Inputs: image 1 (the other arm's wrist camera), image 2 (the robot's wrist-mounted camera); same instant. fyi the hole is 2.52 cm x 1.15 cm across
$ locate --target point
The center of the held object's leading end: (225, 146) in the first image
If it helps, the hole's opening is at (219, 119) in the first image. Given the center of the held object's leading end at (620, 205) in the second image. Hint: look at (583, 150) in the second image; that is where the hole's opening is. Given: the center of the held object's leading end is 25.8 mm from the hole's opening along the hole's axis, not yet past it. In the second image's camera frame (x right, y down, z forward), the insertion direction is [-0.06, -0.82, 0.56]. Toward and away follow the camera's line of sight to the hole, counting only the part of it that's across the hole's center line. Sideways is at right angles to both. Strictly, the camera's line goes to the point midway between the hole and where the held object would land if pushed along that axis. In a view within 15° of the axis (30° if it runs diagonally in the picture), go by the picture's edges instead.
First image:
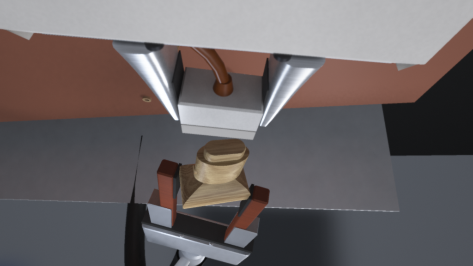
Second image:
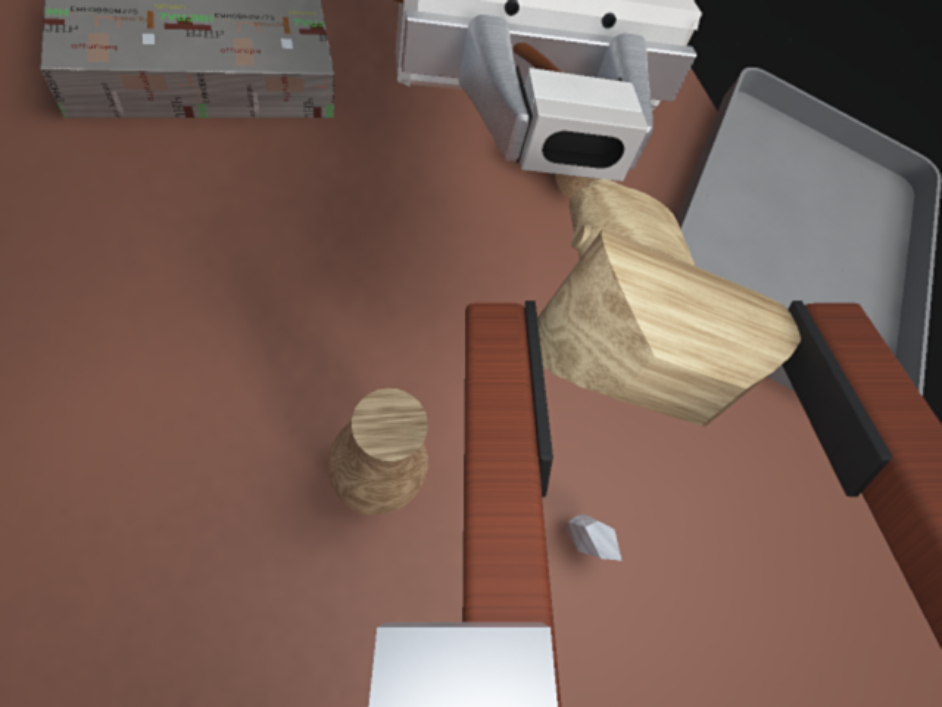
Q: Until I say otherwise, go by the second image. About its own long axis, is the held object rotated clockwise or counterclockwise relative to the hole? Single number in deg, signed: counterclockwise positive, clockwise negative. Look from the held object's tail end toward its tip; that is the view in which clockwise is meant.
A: -15

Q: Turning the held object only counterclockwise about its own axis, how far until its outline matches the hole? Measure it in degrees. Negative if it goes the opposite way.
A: 15

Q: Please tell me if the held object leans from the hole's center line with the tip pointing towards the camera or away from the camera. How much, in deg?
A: 10° away

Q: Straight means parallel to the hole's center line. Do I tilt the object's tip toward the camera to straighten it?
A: Yes.

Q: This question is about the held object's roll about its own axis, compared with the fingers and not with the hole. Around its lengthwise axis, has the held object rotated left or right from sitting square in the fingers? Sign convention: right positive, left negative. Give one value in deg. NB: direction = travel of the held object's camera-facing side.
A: 25
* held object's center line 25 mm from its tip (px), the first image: (219, 167)
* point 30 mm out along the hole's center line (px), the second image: (601, 221)
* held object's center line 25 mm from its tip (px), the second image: (638, 262)
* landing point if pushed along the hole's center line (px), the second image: (603, 145)
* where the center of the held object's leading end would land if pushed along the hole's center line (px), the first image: (230, 124)
